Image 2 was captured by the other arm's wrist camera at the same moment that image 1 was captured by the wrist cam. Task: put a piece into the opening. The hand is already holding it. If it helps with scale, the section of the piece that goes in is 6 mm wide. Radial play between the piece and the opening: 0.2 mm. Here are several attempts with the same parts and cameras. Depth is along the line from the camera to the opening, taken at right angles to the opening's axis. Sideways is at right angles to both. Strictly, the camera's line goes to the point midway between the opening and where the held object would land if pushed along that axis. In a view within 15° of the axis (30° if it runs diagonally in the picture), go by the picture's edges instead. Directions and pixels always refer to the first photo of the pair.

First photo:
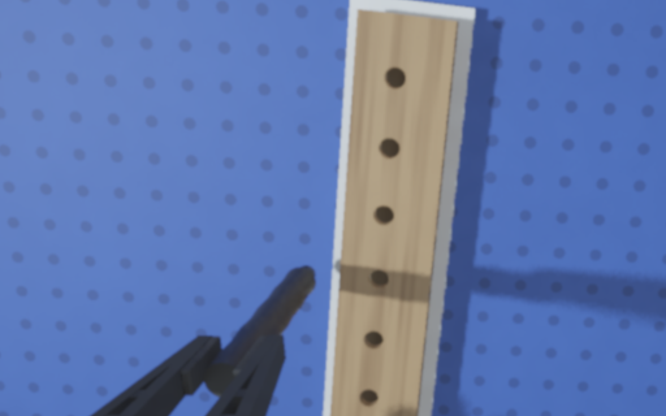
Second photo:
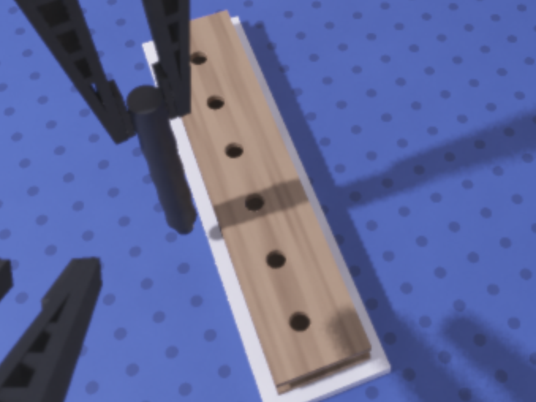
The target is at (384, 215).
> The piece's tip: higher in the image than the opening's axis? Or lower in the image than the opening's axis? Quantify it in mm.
lower, 20 mm

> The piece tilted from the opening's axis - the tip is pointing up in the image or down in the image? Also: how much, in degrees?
up, 1 deg

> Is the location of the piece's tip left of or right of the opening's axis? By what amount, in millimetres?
left, 26 mm

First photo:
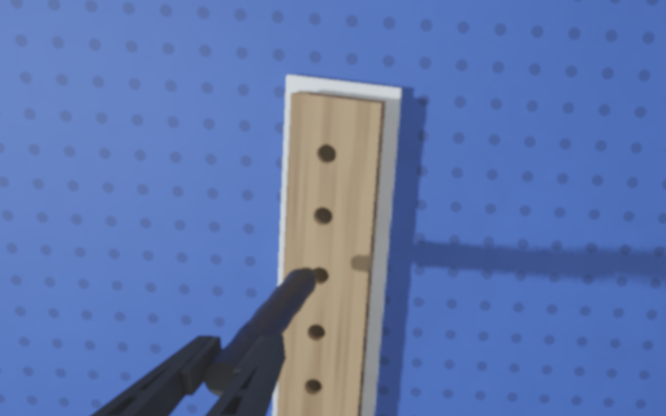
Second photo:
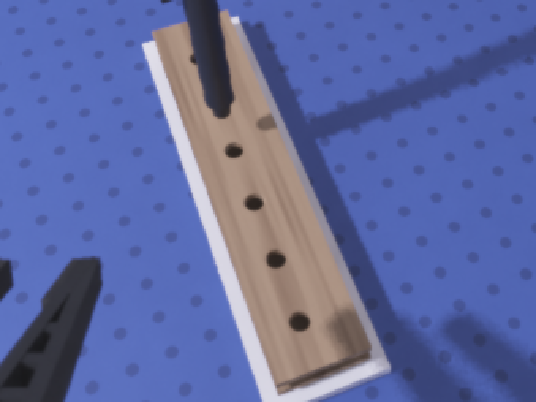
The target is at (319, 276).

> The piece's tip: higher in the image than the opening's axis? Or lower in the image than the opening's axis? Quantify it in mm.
higher, 6 mm

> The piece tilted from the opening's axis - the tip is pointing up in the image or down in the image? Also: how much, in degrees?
0 deg

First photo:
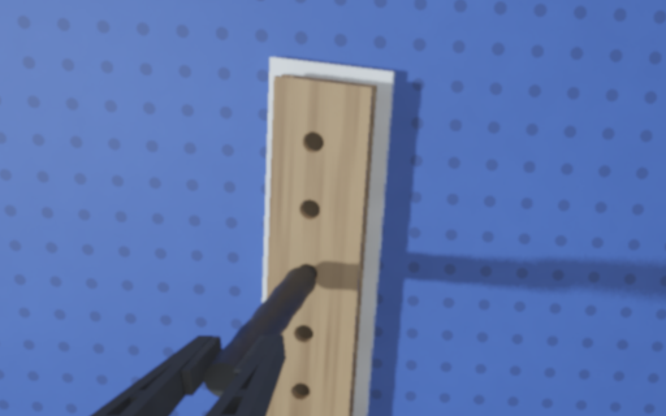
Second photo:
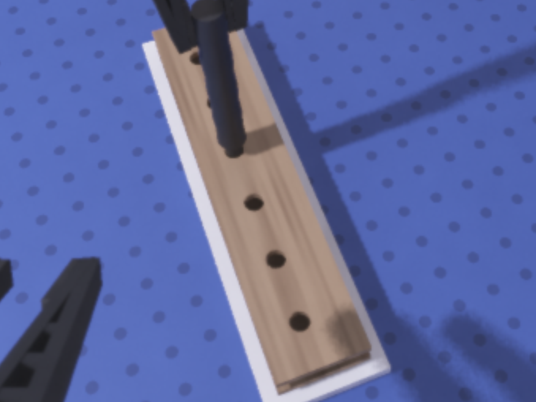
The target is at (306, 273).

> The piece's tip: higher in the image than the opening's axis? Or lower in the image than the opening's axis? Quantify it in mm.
0 mm

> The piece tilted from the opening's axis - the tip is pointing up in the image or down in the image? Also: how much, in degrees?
0 deg

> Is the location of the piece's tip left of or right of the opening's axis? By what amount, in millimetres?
0 mm

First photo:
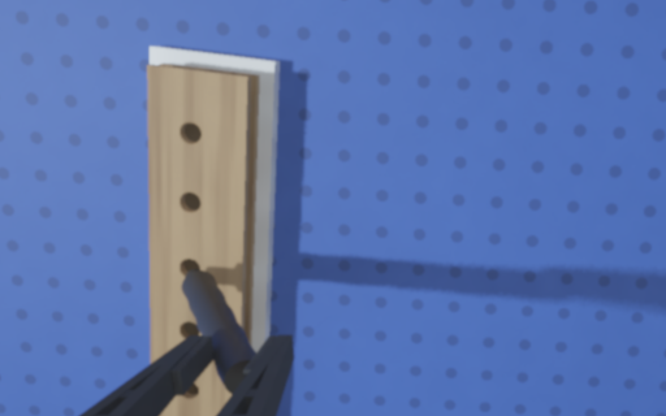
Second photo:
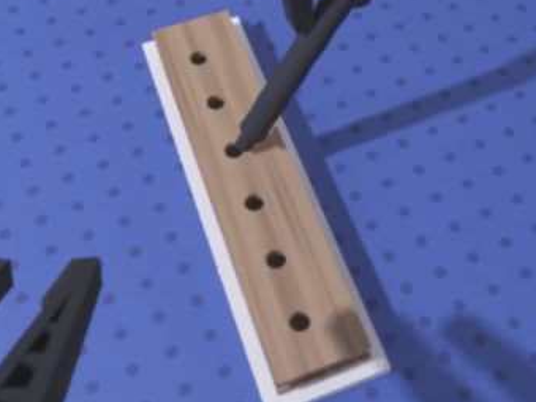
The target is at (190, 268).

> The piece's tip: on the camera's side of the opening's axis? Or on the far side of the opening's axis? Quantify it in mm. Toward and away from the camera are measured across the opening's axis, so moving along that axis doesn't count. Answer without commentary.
camera's side, 1 mm

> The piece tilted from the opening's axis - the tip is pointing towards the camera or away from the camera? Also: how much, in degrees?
away, 26 deg

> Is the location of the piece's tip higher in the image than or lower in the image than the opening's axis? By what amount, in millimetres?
lower, 3 mm

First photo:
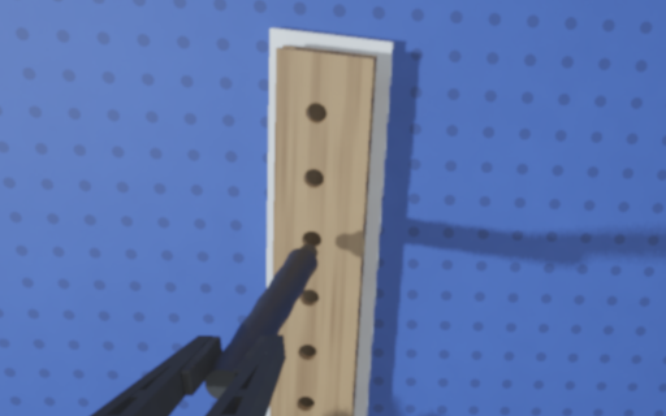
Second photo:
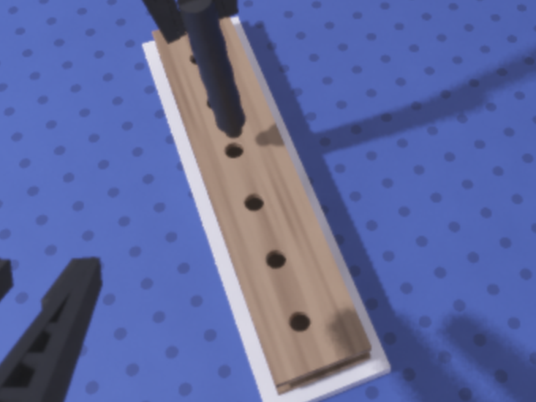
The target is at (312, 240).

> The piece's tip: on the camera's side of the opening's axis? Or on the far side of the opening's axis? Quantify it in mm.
camera's side, 1 mm

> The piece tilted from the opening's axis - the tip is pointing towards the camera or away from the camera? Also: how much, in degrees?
towards, 5 deg

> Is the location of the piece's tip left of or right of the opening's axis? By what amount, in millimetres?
right, 1 mm
